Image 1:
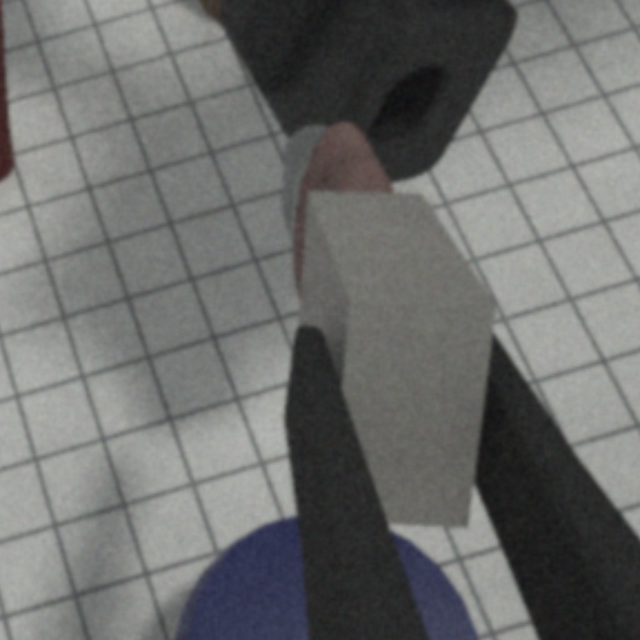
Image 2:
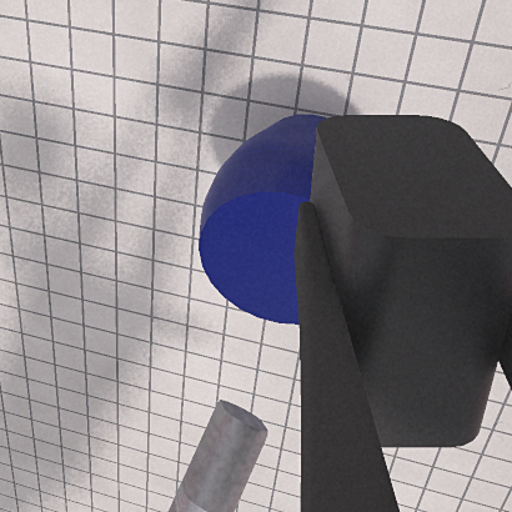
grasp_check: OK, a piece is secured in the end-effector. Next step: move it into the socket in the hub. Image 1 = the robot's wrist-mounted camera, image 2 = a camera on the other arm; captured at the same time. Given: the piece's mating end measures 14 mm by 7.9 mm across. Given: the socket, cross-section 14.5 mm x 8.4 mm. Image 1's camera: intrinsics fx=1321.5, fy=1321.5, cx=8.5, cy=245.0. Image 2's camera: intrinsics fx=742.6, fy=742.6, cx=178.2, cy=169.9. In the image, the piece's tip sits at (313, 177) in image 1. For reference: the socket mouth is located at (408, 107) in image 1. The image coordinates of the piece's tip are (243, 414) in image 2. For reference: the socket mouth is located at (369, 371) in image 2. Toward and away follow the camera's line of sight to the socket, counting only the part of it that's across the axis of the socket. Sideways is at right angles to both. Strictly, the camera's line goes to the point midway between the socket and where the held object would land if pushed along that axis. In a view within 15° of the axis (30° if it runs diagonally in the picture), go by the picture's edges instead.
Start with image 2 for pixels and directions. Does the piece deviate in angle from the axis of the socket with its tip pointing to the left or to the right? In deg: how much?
right, 17°
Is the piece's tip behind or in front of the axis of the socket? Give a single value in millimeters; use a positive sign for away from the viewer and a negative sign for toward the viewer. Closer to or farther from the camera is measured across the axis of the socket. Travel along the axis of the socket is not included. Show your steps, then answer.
Image 2: tip at (243, 414), socket at (369, 371)
Image 1: tip at (313, 177), socket at (408, 107)
Let g be the gap along the axis, d the offset away from image 2's camera, and s the offset to the right in image 2
s ≈ -18.6 mm
In image 2 it looks 11.0 mm out along the axis: 0.75 g - 0.66 d - 0.07 s = 11.0
In image 1 it looks 1.0 mm out along the axis: 0.86 g + 0.45 d + 0.24 s = 1.0
Solving: g = 8.8 mm, d = -4.7 mm
Final answer: -4.7
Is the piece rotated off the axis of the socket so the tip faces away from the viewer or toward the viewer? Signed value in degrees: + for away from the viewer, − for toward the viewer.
39
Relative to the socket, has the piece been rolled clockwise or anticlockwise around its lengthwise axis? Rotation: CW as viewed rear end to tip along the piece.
anticlockwise
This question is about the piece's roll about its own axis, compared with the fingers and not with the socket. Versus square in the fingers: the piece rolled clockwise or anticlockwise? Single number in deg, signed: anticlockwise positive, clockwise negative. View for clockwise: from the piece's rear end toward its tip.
0
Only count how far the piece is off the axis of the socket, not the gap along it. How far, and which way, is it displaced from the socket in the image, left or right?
18.6 mm left
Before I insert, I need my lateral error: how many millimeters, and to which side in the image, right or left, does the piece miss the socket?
18.6 mm, left
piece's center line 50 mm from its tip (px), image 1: (376, 333)
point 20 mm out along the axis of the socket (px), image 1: (484, 220)
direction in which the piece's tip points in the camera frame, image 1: [0.10, -0.33, 0.94]
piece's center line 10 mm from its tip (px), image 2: (216, 474)
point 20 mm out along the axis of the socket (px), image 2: (355, 461)
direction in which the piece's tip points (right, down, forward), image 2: [0.43, -0.90, 0.11]
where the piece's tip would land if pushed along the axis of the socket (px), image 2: (245, 372)
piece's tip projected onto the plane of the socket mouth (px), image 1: (283, 126)
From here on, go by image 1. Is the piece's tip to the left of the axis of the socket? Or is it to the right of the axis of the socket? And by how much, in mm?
left, 14.8 mm
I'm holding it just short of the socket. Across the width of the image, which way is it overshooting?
To the left.
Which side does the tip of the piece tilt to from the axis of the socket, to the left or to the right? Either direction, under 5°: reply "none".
none
